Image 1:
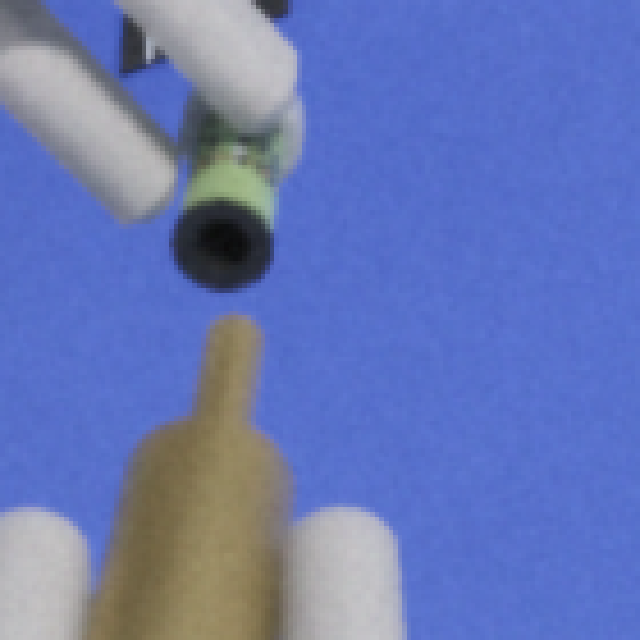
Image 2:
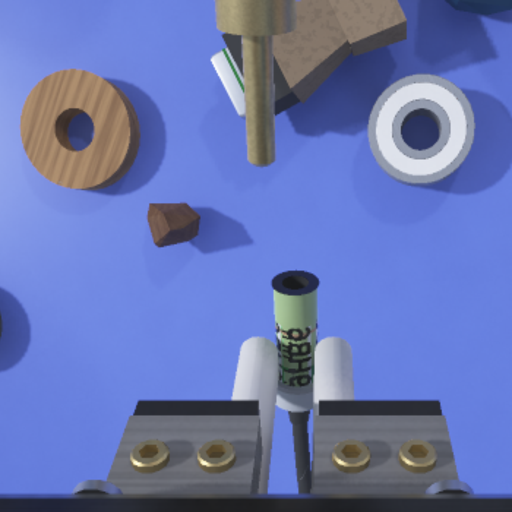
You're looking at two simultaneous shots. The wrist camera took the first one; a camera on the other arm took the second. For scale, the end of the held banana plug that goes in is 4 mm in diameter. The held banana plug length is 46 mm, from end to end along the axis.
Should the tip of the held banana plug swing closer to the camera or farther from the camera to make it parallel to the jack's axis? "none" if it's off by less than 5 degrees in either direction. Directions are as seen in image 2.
none

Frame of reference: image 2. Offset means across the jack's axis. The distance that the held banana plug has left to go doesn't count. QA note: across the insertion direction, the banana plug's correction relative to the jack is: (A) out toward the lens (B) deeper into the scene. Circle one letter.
B

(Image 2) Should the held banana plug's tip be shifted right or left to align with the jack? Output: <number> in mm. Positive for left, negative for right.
-4

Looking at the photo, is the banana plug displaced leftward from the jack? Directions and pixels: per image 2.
Yes
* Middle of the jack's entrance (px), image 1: (222, 245)
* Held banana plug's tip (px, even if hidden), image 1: (235, 336)
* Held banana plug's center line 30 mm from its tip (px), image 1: (187, 613)
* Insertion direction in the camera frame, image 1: [0.05, -0.53, 0.84]
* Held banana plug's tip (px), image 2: (261, 163)
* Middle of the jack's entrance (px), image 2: (295, 282)
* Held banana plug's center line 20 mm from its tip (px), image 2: (256, 9)
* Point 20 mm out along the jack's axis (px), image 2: (291, 164)
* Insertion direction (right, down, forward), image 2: [0.00, 0.81, 0.59]
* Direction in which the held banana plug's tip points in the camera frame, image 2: [-0.02, 0.81, 0.59]
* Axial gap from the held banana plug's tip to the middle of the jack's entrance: 21 mm
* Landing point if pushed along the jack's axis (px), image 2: (268, 286)
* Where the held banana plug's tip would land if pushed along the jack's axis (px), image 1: (255, 201)
